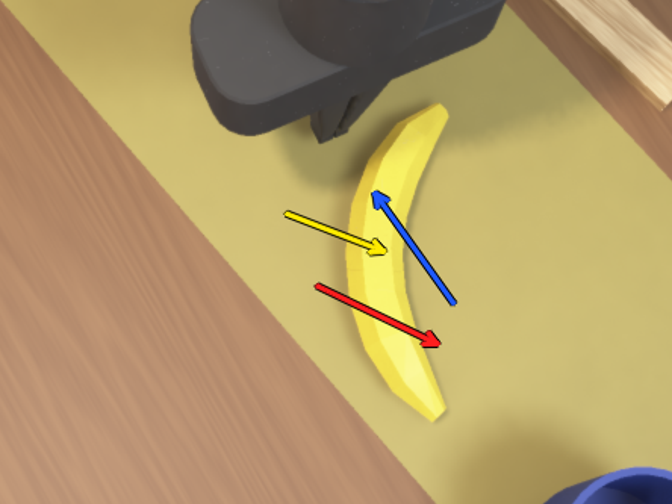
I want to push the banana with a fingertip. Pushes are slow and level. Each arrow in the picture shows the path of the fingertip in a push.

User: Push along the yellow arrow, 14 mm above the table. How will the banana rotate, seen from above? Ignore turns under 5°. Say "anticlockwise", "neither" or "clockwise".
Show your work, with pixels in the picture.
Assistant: The push goes from [286, 213] to [383, 251].
In the picture, it goes mostly right.
The center of mass is at [390, 254].
The push's line passes through the center of mass.
Pushing right, through the center of mass, slides it with almost no turn.
Answer: neither
